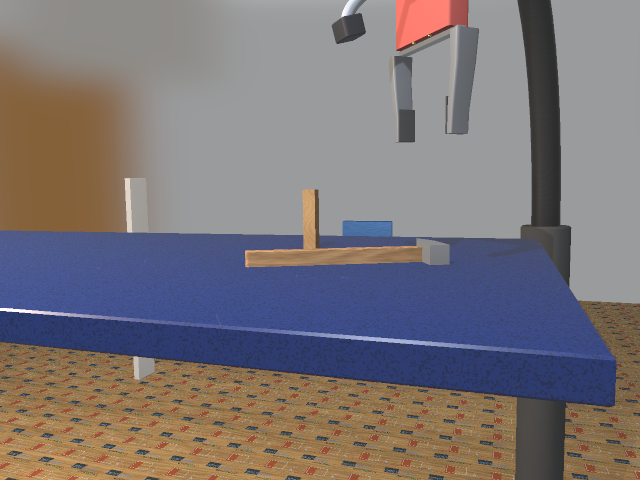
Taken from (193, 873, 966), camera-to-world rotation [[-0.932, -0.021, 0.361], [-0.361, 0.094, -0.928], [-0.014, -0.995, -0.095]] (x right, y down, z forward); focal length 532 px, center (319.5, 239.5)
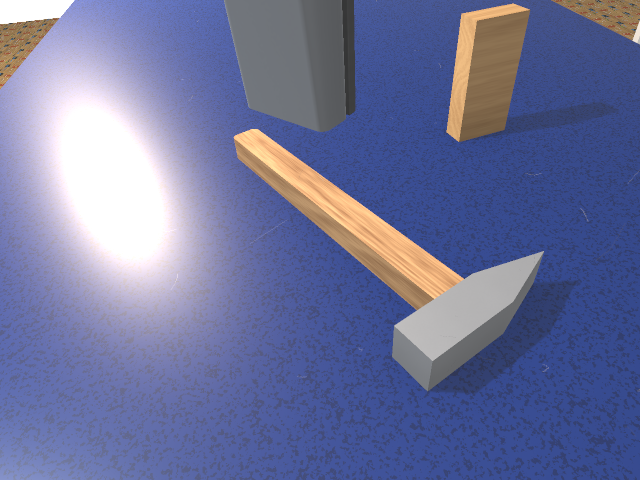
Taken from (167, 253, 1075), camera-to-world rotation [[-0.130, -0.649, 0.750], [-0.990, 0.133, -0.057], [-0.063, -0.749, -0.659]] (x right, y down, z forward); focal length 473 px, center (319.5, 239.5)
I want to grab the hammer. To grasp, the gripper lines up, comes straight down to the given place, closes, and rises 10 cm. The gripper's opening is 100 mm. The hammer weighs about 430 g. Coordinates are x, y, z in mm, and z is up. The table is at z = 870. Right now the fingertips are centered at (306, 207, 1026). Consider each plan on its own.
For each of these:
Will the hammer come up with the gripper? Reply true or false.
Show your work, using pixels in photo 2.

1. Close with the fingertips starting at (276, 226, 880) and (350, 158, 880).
Open fingertips: (375, 399) and (464, 265)
Their height above the table: 10 mm
Way in: clear.
The fingers overlap it by 15 mm from their tips.
Width at the pads: 62 mm
Once gripped, the pads press on it about 15° from head-on.
Weight: about 430 g
Center of mass: (442, 298), 12 mm horizontally from the middle of where it's gripped
The pads can hold that.
Answer: true

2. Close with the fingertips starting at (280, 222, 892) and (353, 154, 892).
Open fingertips: (382, 376) and (471, 245)
Their height above the table: 22 mm
Way in: clear.
The fingers overlap it by 3 mm from their tips.
They meet a corner or a slope.
That's too steep for friction to hold.
Answer: false

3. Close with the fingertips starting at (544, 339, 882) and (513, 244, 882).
Open fingertips: (177, 135) and (290, 140)
Their height above the table: 12 mm
Way in: clear.
The fingers overlap it by 6 mm from their tips.
They only catch its edge, so the first finger pushes it aside.
Answer: false
